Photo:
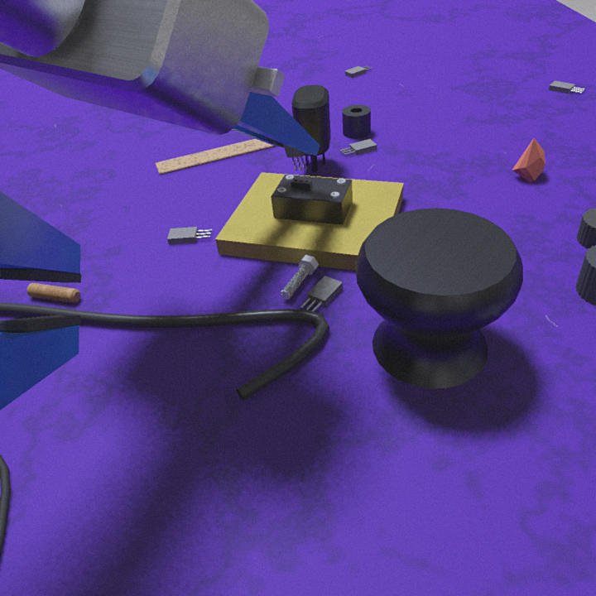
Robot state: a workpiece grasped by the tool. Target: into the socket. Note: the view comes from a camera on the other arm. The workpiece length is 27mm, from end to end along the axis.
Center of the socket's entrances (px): [301, 180]
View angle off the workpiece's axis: 72 deg
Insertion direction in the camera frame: [0.08, 0.75, 0.65]
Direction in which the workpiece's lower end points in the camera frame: [0.30, 0.81, 0.50]
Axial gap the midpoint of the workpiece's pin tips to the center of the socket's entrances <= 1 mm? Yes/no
No
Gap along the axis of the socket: 7 mm
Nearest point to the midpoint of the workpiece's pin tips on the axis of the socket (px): [300, 170]
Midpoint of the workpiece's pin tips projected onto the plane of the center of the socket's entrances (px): [302, 180]
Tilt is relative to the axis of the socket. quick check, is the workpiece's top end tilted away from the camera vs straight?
yes
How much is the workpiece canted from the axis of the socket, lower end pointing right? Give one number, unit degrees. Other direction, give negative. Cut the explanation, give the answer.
12
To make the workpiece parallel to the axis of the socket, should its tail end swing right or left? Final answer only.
Right
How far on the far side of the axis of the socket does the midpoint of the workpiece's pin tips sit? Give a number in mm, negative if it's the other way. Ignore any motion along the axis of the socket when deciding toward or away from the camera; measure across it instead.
0
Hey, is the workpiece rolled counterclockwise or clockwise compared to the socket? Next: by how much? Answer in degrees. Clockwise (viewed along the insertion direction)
Unclear from this view: somewhere between 39 deg clockwise and 6 deg clockwise. A closer look or another angle would help.
